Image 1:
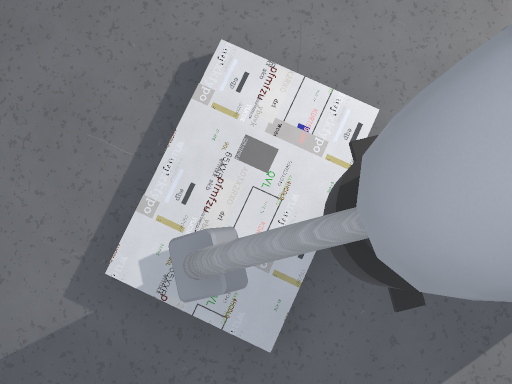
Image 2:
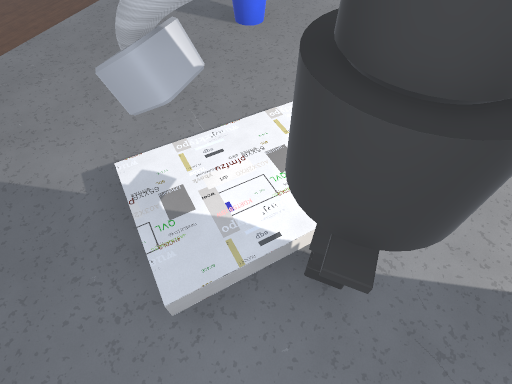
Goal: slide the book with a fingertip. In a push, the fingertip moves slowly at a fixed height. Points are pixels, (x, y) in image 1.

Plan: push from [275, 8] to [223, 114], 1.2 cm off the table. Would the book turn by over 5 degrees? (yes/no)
yes
